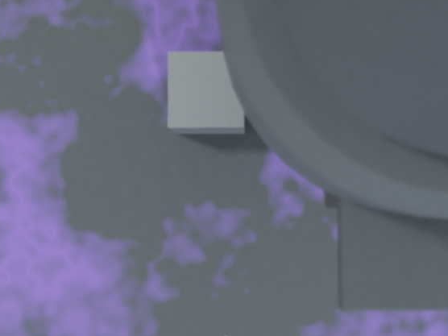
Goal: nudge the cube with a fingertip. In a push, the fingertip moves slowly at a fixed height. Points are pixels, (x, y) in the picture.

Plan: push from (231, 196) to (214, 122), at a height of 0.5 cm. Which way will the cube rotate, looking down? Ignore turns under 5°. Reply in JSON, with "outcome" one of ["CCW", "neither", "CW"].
{"outcome": "neither"}
